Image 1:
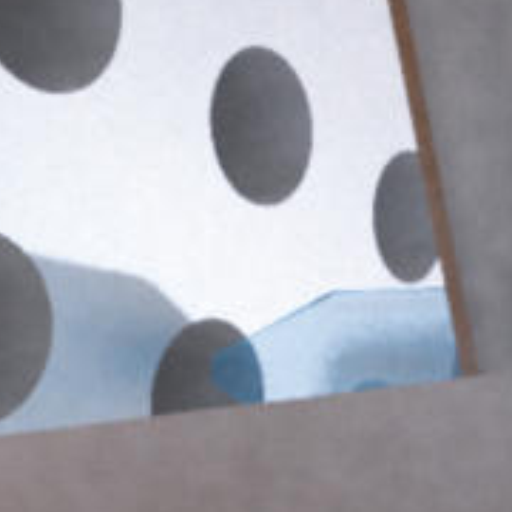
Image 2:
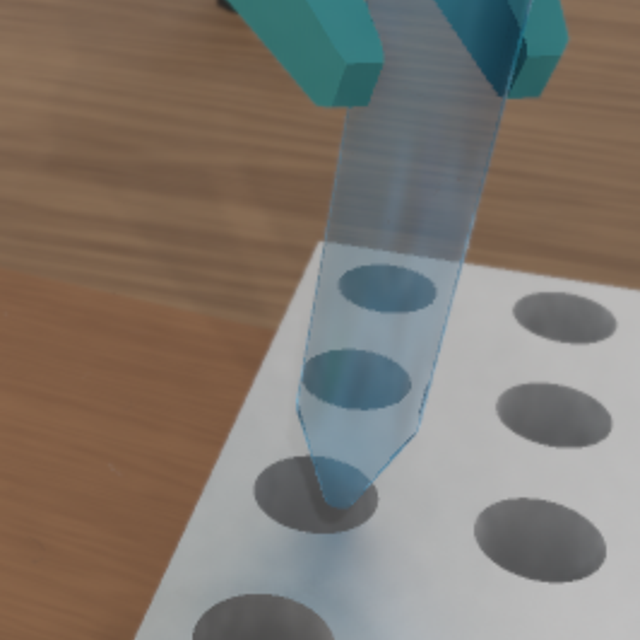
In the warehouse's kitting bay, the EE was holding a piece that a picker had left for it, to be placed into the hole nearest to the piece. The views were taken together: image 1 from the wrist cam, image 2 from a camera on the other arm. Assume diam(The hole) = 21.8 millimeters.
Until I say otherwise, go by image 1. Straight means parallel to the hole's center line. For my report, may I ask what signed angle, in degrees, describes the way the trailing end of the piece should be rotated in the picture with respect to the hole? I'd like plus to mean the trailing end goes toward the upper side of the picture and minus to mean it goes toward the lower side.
-3°

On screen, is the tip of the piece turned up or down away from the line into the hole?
down

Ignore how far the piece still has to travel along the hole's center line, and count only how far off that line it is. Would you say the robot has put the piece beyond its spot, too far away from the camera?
Yes
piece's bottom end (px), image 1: (224,370)
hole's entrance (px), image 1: (210,399)
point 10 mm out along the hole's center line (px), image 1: (272,404)
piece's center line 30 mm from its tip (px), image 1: (420,369)
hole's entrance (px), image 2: (315,493)
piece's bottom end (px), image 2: (339,499)
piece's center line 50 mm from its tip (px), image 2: (397,233)
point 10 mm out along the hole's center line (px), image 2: (321,446)
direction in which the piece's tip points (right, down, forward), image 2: [-0.07, 0.74, 0.67]
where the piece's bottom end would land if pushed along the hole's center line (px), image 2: (338,501)
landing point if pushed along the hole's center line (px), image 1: (221,370)

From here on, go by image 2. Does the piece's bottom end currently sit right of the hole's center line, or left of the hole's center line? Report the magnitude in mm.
right, 4 mm

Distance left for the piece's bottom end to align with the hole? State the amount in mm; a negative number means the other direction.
+4
